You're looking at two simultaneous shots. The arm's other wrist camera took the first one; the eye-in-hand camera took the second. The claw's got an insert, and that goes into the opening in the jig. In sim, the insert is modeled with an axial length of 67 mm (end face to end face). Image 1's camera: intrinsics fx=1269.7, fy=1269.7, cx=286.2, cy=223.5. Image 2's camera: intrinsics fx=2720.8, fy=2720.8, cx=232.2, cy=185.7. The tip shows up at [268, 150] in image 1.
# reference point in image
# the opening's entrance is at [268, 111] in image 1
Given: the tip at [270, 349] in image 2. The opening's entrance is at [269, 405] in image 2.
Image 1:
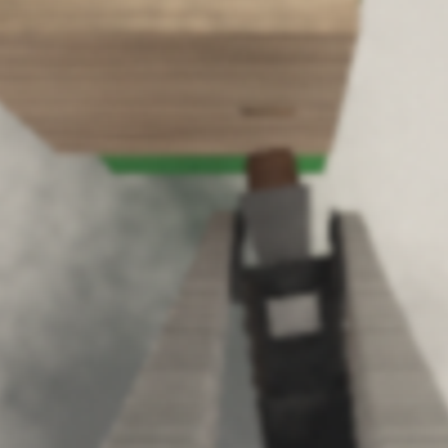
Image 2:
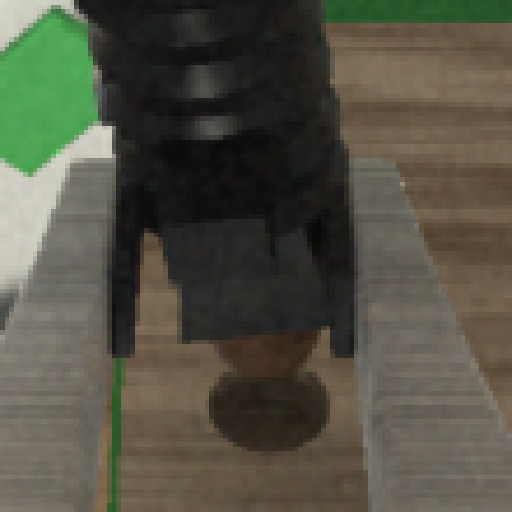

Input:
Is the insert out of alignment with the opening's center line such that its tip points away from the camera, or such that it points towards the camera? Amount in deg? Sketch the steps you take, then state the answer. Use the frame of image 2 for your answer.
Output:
Tip at [270, 349]
30 mm back along its center line: [205, 21]
If it were straight, that would be at [274, 50]
The difference has a component of 33.6 px away from the camera
At about 10.38 px/mm, that's 33.6 / 10.38 = 3.2 mm
Its tail end leans asin(3.2 / 30) = 6° that way, so its tip points towards the camera
Answer: 6° towards
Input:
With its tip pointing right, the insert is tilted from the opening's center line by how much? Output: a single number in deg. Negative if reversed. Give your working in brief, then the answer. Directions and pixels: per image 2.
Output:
Tip at [270, 349]
30 mm back along its center line: [205, 21]
If it were straight, that would be at [274, 50]
The difference has a component of 69.9 px left
At about 15.22 px/mm, that's 69.9 / 15.22 = 4.6 mm
Its tail end leans asin(4.6 / 30) = 9° that way, so its tip points right
Answer: +9
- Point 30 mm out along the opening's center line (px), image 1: [268, 312]
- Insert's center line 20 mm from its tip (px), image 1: [288, 281]
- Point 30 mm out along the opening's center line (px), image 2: [273, 118]
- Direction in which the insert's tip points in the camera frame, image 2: [0.15, 0.76, 0.63]
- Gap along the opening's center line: 5.7 mm
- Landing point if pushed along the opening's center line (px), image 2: [269, 399]
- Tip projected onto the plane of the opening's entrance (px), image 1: [268, 112]
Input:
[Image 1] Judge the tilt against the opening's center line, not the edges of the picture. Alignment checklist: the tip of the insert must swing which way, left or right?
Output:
right
